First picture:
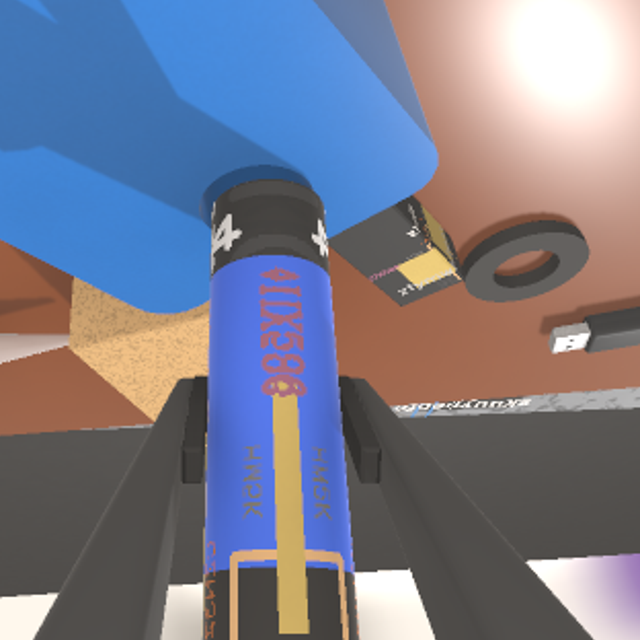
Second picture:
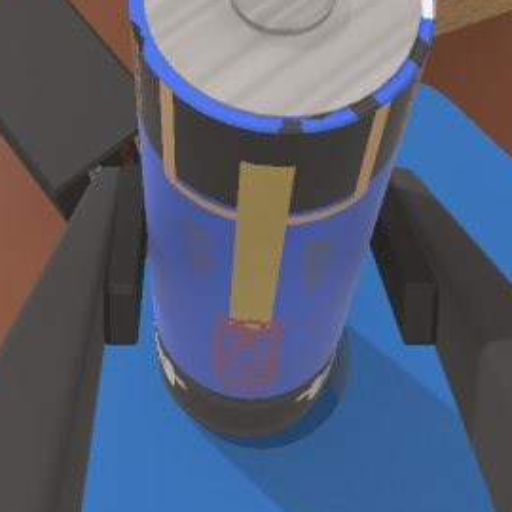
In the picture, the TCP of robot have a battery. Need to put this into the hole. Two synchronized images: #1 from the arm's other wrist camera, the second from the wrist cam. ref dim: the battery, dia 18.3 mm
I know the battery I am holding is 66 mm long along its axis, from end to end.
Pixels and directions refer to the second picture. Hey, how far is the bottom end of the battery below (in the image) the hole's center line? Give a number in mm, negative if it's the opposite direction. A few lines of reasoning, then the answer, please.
Tip at (243, 347), hole at (259, 352)
Gap along the axis ≈ 1.1 mm
Pushed straight in, it lands at (244, 349)
Its miss has a component of 3.3 px up in the image
Scale that way ≈ 9.69 px/mm
Offset = 3.3 / 9.69 = 0.3 mm
Answer: -0.3

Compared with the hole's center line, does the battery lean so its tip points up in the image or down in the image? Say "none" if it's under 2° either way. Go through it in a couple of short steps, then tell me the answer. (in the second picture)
Tip at (243, 347)
50 mm back along its center line: (268, 116)
If it were straight, that would be at (212, 172)
The difference has a component of 55.6 px up in the image
At about 13.48 px/mm, that's 55.6 / 13.48 = 4.1 mm
Its back end leans asin(4.1 / 50) = 5° that way, so its tip points down in the image
Answer: down

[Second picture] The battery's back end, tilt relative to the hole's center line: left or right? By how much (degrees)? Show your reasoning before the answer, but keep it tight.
Tip at (243, 347)
50 mm back along its center line: (268, 116)
If it were straight, that would be at (212, 172)
The difference has a component of 57.7 px right
At about 14.45 px/mm, that's 57.7 / 14.45 = 4.0 mm
Its back end leans asin(4.0 / 50) = 5° that way, so its tip points left
Answer: right, 5°

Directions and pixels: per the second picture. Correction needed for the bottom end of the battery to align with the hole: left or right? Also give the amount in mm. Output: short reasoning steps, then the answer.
Tip at (243, 347), hole at (259, 352)
Gap along the axis ≈ 1.1 mm
Pushed straight in, it lands at (244, 349)
Its miss has a component of 15.2 px left
Scale that way ≈ 9.43 px/mm
Offset = 15.2 / 9.43 = 1.6 mm
Answer: right, 1.6 mm

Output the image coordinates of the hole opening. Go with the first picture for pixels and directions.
(257, 205)

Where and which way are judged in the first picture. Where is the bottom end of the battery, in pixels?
(267, 211)

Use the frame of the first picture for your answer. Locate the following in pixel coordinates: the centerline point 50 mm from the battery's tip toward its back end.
(277, 540)

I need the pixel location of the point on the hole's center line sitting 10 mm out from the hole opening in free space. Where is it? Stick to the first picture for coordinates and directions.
(263, 255)

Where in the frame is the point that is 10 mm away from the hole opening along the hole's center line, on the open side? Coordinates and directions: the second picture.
(256, 329)

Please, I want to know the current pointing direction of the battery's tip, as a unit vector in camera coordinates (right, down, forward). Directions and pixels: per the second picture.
[0.00, 0.59, 0.81]

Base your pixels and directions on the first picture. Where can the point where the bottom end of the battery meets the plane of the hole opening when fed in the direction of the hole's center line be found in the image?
(267, 206)
